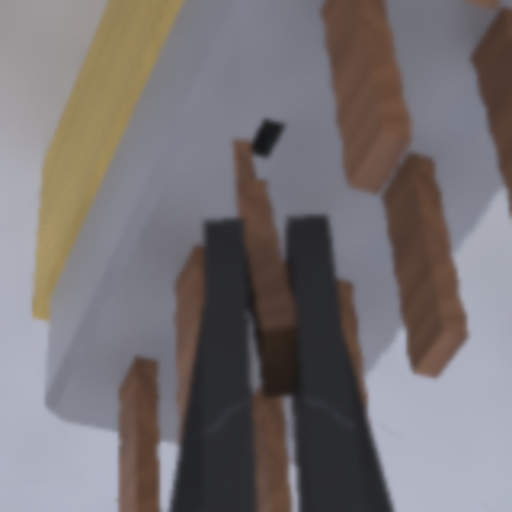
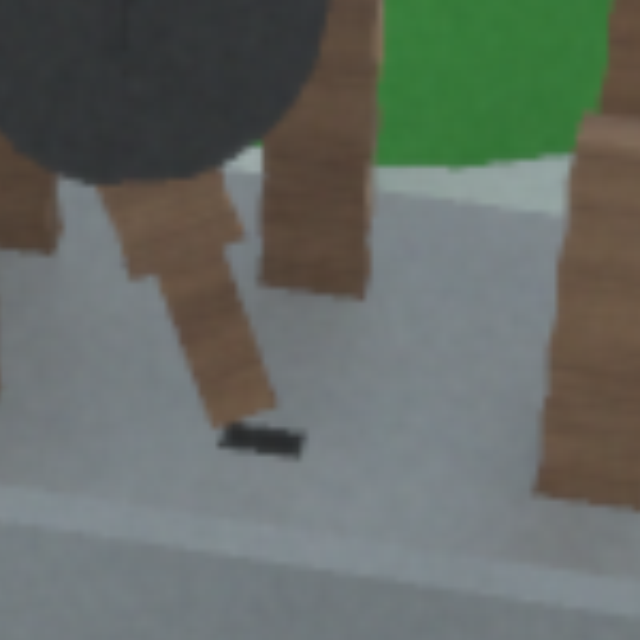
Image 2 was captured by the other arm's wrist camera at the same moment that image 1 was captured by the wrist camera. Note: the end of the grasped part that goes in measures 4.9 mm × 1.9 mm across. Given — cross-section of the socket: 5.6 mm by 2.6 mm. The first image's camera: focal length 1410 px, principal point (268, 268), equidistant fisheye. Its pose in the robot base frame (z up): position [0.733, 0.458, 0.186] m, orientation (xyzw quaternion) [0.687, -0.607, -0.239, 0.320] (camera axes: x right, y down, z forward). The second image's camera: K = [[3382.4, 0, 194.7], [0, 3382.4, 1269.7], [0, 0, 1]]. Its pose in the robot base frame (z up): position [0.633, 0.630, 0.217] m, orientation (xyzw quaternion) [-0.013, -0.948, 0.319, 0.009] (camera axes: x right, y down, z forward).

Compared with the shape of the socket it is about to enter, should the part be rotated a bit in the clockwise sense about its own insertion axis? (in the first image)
Yes

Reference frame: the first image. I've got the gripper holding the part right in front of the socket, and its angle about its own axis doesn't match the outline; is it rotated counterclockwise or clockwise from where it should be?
It's rotated 23° counterclockwise from where it should be.

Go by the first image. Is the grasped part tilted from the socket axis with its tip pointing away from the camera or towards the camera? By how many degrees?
Away, 17 deg

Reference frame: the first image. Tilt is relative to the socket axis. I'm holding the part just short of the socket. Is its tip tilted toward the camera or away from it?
Away from the camera.

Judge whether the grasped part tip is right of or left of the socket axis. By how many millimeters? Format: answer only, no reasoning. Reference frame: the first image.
Left, 3 mm

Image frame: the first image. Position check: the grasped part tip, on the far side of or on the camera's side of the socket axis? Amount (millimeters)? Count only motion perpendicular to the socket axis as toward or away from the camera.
Camera's side, 2 mm

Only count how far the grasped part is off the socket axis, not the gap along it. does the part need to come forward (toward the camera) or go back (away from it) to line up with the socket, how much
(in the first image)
back, 2 mm

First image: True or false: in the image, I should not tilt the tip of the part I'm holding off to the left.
True

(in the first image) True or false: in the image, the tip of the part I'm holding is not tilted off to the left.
False

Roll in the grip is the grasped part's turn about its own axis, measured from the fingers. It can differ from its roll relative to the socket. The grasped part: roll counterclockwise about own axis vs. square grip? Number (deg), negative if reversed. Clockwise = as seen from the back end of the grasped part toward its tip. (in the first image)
1
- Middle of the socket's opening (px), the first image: (266, 138)
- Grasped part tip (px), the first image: (241, 157)
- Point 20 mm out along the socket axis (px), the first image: (276, 258)
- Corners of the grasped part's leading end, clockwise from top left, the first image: (232, 138), (248, 137), (250, 175), (234, 176)
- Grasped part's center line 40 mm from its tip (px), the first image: (276, 342)
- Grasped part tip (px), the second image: (242, 410)
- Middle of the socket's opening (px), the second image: (262, 440)
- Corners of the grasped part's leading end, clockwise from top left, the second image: (207, 414), (273, 390), (278, 406), (212, 431)
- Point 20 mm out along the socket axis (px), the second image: (270, 203)
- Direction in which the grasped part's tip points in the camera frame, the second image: [0.29, 0.57, 0.77]
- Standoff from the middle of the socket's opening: 5 mm
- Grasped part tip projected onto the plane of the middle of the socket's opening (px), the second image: (241, 472)
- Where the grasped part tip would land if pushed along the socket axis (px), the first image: (239, 126)
